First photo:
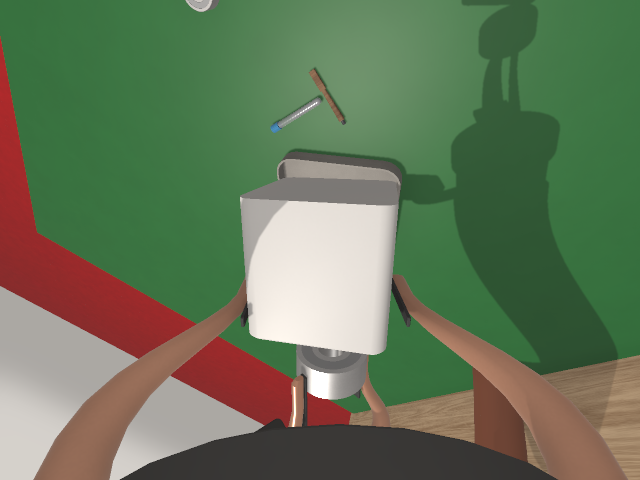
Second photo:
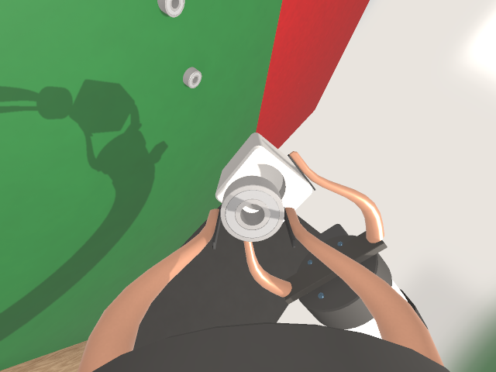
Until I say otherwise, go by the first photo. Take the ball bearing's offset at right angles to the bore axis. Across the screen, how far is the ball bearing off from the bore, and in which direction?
4.2 mm to the right

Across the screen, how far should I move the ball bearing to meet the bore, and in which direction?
4.2 mm to the left

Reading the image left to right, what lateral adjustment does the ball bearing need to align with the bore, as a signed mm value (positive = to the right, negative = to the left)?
-4.2 mm

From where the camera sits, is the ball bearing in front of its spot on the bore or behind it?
behind

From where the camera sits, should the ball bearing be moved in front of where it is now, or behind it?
in front

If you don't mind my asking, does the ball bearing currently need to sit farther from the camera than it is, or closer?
closer
